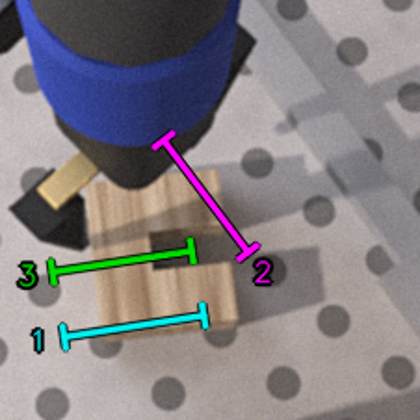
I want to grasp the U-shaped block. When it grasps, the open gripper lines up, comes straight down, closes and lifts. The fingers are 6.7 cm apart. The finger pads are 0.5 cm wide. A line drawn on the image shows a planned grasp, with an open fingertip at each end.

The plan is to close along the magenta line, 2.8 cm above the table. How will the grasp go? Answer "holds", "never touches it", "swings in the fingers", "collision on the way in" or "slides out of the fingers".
never touches it
